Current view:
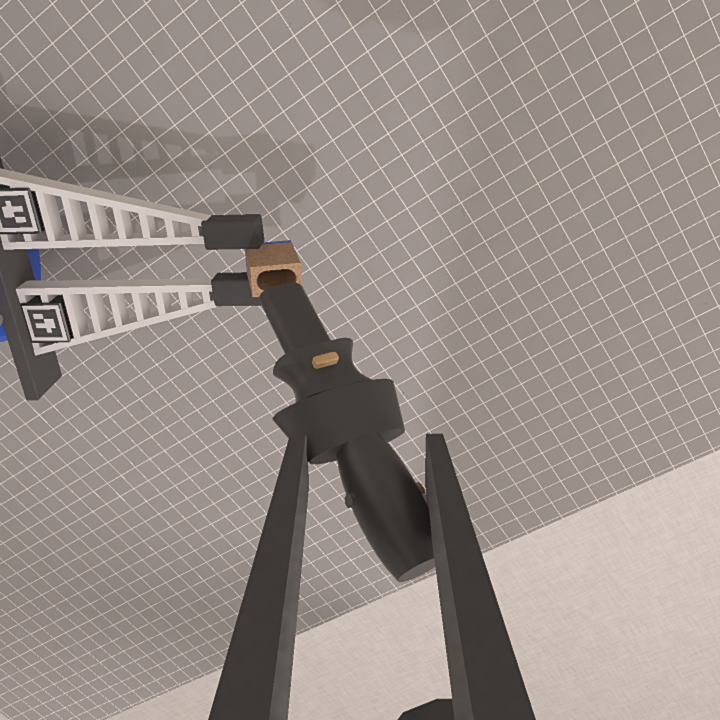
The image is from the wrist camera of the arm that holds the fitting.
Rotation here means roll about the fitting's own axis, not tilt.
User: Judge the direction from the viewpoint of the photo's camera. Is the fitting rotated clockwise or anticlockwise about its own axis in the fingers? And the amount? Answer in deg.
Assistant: 15 deg clockwise
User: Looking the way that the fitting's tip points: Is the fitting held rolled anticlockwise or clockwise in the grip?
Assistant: Clockwise
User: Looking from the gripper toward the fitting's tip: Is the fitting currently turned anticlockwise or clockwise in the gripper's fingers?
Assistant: Clockwise
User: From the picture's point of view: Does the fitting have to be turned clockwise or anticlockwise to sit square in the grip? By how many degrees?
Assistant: 15 deg anticlockwise
